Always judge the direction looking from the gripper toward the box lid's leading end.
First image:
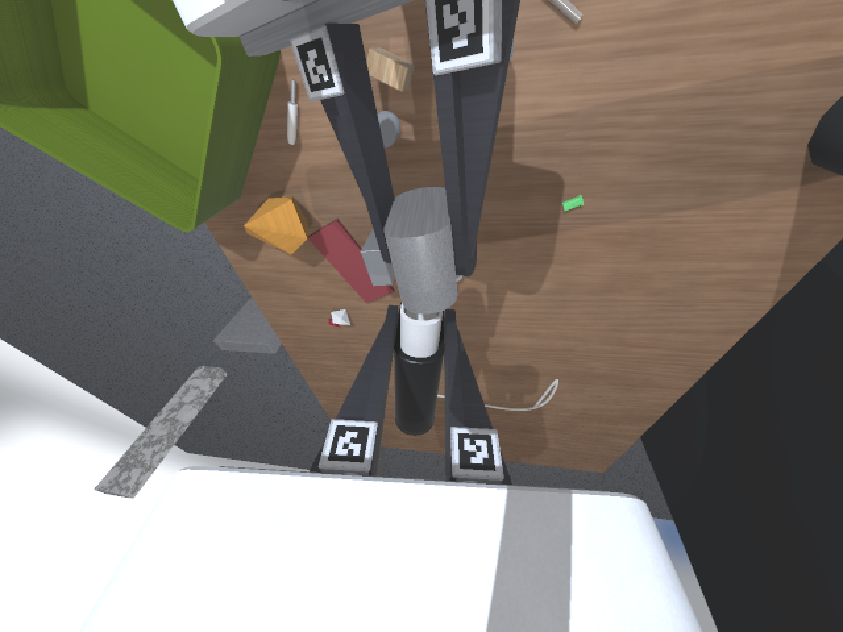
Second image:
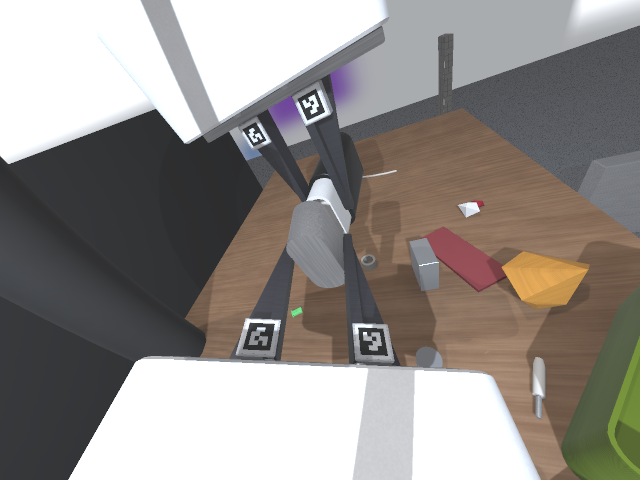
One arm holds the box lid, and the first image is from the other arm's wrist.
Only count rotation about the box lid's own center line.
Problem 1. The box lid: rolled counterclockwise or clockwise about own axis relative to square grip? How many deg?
28° counterclockwise
